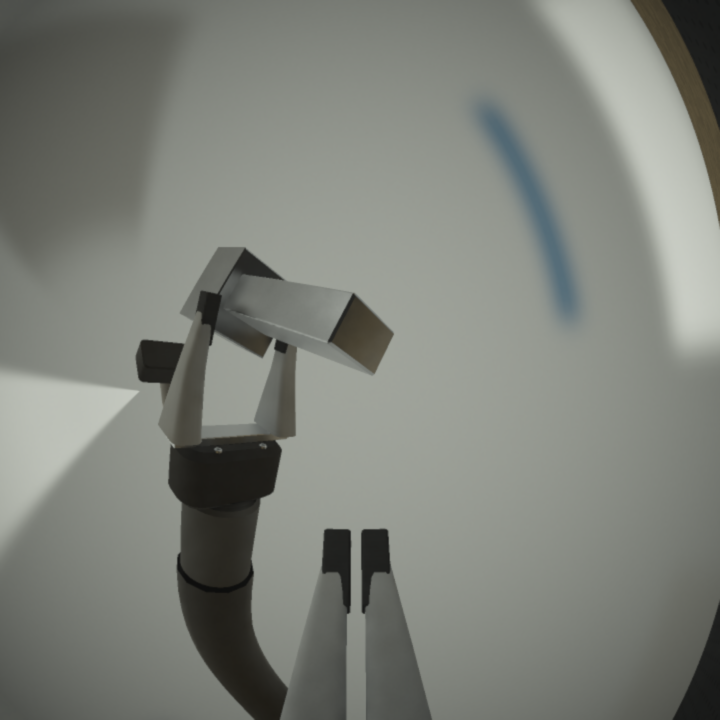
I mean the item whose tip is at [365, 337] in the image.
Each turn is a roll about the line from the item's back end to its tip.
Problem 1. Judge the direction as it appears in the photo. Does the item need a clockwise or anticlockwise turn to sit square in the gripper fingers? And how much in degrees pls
anticlockwise, 19.4°
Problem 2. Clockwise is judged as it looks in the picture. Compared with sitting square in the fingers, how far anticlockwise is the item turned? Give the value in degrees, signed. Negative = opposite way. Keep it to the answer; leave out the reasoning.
-19.4
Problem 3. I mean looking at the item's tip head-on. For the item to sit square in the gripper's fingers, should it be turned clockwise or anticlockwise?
anticlockwise
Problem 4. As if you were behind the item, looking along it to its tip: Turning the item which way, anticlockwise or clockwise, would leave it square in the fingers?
clockwise
